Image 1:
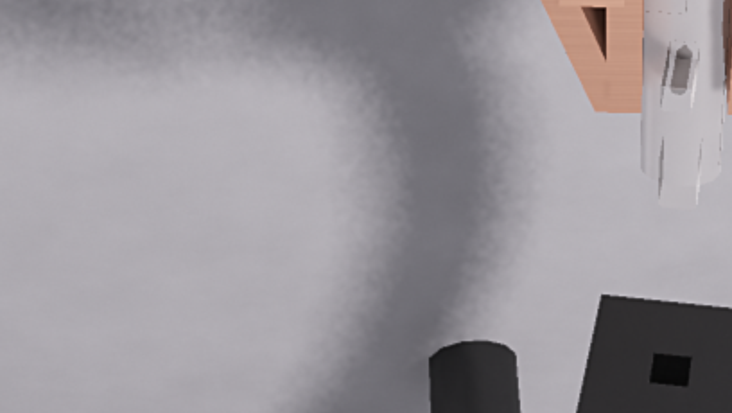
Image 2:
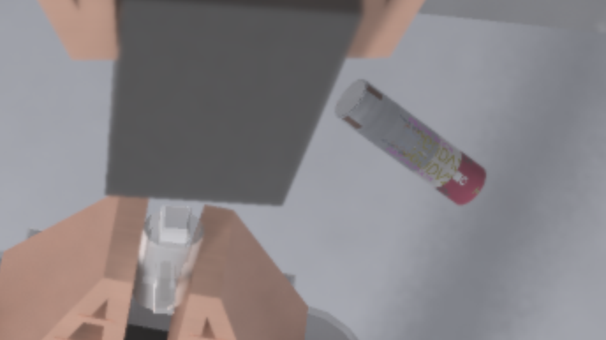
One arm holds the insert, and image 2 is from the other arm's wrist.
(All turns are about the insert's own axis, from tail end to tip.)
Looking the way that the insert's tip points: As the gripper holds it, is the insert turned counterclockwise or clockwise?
clockwise
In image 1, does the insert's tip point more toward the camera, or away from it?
away
